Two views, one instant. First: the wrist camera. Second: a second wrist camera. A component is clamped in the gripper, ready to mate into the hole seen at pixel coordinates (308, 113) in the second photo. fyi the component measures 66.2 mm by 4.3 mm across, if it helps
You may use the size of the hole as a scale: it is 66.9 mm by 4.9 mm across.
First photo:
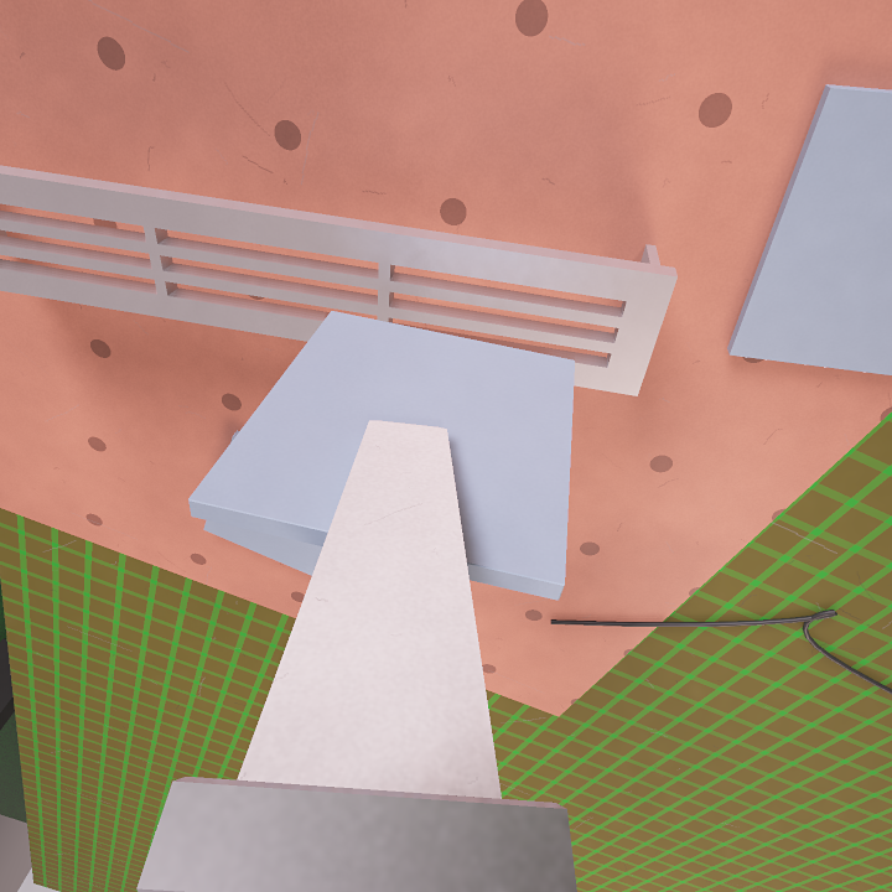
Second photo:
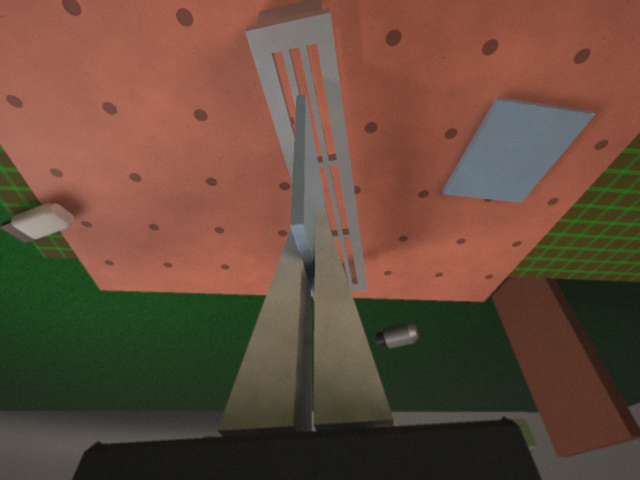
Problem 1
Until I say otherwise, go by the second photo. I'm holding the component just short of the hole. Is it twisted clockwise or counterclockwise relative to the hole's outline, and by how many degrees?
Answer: Clockwise, 2 degrees.

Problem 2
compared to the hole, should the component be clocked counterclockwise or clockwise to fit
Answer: counterclockwise

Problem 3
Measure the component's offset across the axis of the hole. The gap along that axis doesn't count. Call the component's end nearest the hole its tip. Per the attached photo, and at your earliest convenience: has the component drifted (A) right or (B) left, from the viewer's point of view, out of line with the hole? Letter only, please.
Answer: A

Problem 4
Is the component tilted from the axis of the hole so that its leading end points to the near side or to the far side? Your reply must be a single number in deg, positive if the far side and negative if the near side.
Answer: -1

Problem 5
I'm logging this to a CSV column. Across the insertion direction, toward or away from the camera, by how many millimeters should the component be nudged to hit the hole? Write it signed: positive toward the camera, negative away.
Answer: 12

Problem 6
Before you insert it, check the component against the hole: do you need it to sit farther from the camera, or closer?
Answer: Closer

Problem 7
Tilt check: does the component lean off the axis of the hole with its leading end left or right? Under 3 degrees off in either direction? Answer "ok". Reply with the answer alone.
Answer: ok

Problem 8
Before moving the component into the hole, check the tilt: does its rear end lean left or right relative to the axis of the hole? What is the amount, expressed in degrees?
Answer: 1 degree left
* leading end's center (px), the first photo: [450, 342]
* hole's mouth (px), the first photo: [501, 317]
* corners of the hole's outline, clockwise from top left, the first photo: [389, 291], [618, 328], [614, 343], [388, 307]
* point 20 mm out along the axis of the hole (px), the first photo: [494, 351]
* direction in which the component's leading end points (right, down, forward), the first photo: [0.18, -0.59, 0.79]
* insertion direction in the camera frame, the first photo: [0.16, -0.61, 0.77]
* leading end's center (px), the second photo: [312, 153]
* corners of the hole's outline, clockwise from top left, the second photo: [288, 49], [299, 47], [323, 162], [315, 163]
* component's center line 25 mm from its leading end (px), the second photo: [312, 186]
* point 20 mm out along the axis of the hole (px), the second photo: [308, 134]
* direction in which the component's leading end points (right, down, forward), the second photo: [-0.01, -0.77, 0.63]
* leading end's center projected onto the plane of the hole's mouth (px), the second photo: [311, 132]
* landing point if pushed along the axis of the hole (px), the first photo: [461, 309]
